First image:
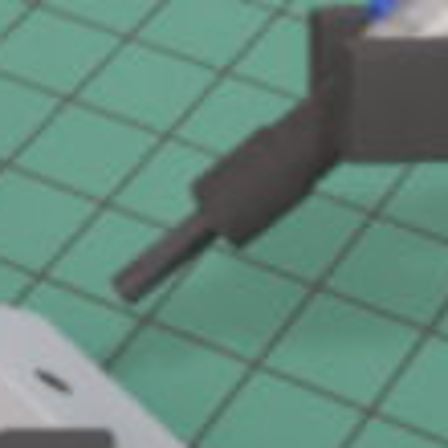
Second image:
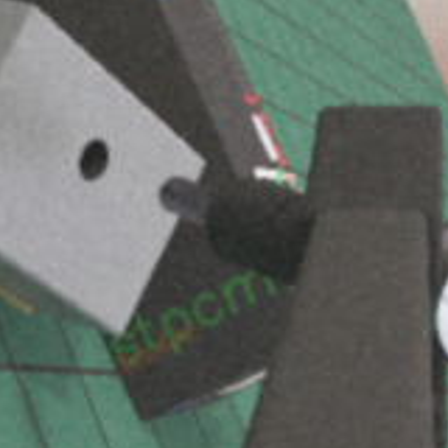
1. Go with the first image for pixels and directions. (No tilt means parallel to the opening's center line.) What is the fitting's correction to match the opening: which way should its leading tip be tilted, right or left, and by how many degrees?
Right, 19 degrees

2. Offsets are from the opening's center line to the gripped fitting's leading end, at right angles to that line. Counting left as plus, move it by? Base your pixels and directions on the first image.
1.7 mm

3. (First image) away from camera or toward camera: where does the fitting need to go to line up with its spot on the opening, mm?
toward camera, 0.8 mm

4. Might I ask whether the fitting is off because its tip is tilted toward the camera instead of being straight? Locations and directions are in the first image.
No

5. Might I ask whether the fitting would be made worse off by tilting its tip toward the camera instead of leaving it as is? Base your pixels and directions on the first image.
No
